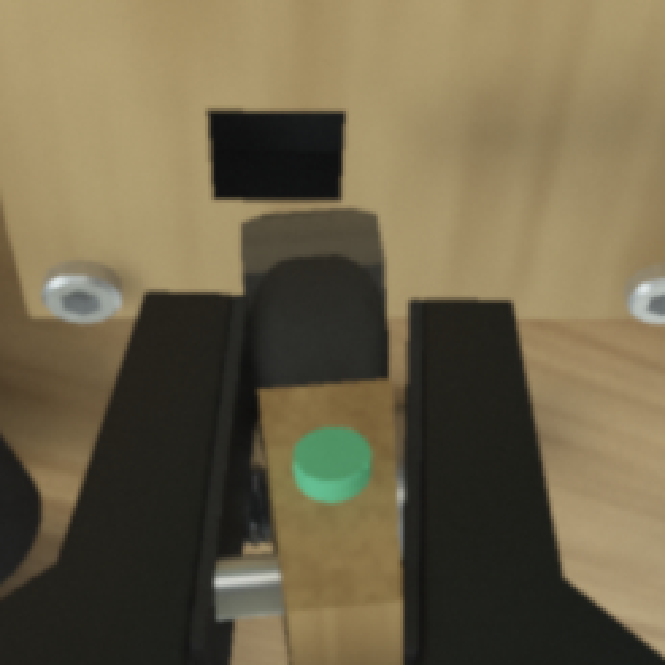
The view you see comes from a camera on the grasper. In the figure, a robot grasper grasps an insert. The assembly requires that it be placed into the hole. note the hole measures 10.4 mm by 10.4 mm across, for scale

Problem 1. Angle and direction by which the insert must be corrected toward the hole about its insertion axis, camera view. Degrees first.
3° clockwise
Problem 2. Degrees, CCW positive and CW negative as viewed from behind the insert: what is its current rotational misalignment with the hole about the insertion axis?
3°
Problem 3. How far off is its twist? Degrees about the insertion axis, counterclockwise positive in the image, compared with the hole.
+3
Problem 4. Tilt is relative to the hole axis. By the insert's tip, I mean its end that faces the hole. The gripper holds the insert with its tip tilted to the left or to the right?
The tip is tilted to the left.
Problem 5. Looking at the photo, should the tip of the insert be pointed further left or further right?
It should be pointed further right.
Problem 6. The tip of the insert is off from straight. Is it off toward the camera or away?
away
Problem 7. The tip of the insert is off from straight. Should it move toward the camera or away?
toward
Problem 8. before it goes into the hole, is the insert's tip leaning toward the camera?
no
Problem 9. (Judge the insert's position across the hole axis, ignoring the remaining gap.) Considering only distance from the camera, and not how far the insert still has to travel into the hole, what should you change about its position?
Move it farther from the camera
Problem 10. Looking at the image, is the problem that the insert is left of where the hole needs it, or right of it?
It's right of it.
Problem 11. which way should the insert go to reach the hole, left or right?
left
